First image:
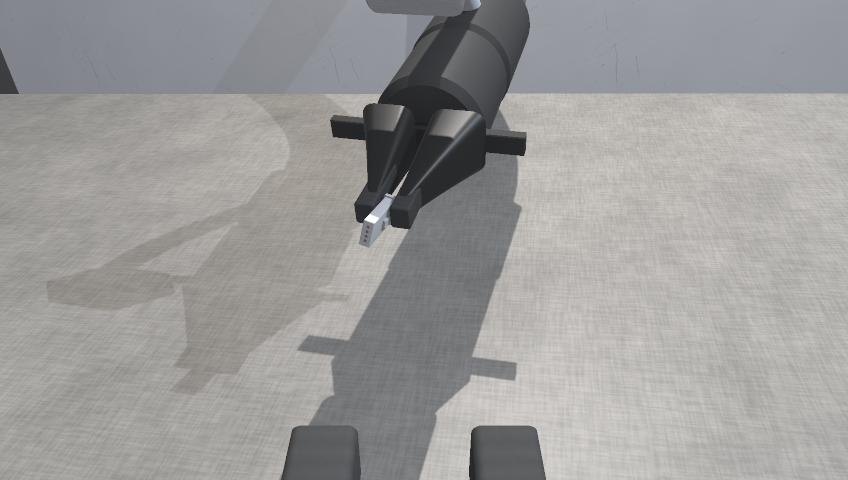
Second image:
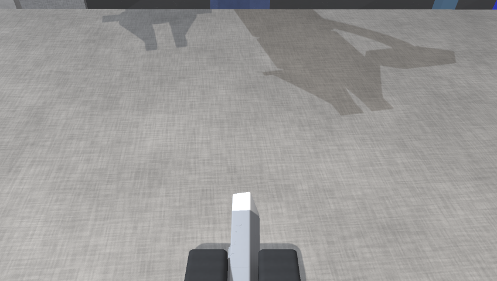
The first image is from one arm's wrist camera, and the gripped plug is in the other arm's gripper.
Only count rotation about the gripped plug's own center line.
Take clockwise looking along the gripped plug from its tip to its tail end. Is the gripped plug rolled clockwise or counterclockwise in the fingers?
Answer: Clockwise
